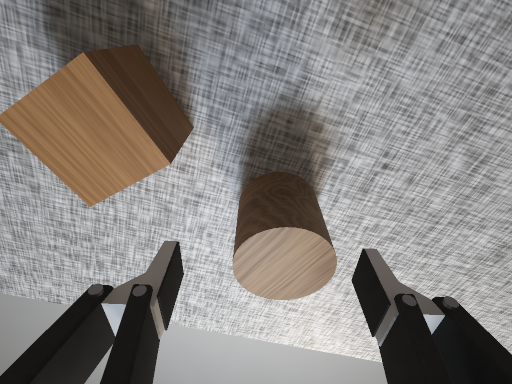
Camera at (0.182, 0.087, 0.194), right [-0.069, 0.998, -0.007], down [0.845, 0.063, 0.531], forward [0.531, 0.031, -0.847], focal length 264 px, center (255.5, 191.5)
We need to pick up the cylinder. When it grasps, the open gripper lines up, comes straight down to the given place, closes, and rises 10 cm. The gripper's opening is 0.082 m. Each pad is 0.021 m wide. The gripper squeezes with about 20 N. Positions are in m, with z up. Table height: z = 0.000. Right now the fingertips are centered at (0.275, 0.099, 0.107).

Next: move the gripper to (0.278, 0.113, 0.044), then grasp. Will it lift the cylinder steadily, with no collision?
No.

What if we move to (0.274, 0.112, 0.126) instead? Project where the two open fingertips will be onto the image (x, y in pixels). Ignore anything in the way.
(202, 294) and (402, 301)

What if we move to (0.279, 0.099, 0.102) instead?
(184, 257) and (351, 263)
